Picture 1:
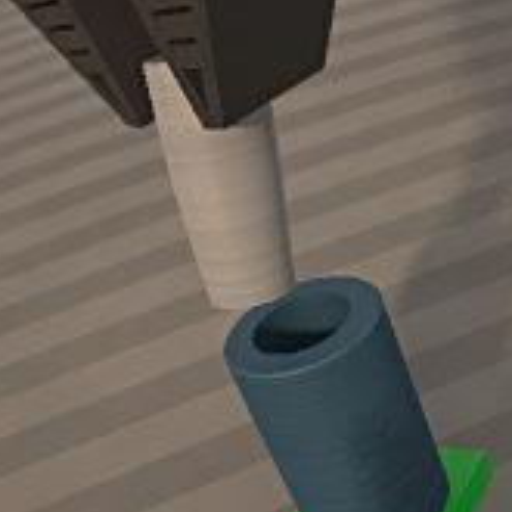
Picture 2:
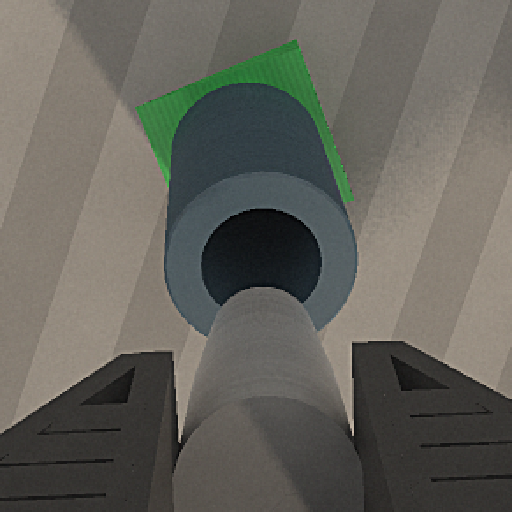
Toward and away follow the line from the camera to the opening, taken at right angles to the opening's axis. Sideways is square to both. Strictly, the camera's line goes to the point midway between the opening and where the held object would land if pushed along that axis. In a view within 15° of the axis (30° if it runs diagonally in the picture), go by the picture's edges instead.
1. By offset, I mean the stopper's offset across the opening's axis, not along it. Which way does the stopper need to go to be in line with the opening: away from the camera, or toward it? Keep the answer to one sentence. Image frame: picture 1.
It needs to go away from the camera.
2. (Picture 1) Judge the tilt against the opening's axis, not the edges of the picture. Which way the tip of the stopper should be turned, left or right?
It should be turned to the right.
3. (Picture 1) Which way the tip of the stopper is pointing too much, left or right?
It points too much to the left.
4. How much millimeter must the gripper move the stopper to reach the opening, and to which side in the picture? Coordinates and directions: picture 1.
4.7 mm to the right
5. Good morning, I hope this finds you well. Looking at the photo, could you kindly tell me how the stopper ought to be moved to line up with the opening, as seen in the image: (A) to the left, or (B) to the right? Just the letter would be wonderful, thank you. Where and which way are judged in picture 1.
B
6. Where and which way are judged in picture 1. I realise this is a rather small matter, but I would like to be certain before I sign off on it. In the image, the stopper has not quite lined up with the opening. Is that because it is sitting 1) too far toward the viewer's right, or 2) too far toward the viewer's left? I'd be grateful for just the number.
2
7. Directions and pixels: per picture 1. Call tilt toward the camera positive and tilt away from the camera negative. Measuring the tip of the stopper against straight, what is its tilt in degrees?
+8.1°
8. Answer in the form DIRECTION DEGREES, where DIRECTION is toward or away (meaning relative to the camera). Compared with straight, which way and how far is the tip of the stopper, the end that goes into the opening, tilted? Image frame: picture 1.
toward 8.1
